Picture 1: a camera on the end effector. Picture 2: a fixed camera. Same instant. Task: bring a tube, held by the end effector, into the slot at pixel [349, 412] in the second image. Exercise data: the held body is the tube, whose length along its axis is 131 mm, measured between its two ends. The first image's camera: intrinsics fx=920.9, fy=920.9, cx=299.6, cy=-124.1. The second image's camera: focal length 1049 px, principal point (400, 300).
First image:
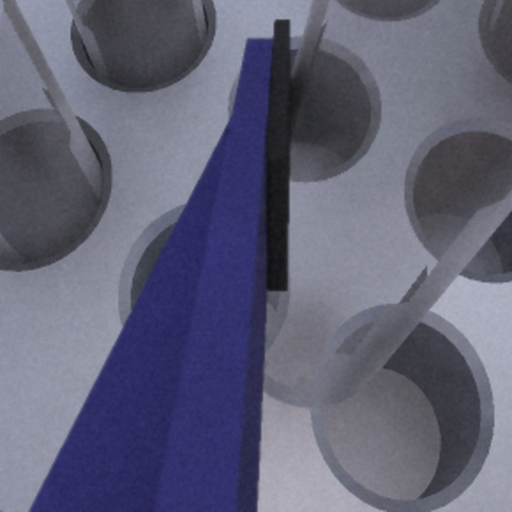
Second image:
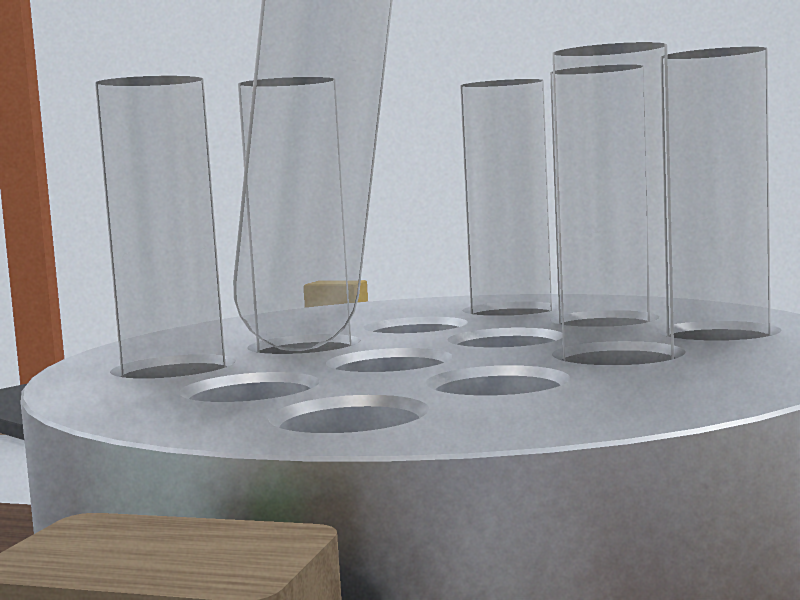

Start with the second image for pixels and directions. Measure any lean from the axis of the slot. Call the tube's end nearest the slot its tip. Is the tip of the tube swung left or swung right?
It's swung left.
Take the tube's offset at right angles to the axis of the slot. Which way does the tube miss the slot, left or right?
left
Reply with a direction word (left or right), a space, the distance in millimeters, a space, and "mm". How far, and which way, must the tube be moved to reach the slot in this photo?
right 11 mm
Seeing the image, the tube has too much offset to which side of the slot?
The left
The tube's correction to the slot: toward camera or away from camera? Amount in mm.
Toward camera, 16 mm.
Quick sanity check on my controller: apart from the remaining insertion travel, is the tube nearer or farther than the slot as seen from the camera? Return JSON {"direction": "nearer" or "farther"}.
{"direction": "farther"}
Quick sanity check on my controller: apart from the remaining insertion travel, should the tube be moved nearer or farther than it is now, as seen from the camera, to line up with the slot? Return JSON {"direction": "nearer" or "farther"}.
{"direction": "nearer"}
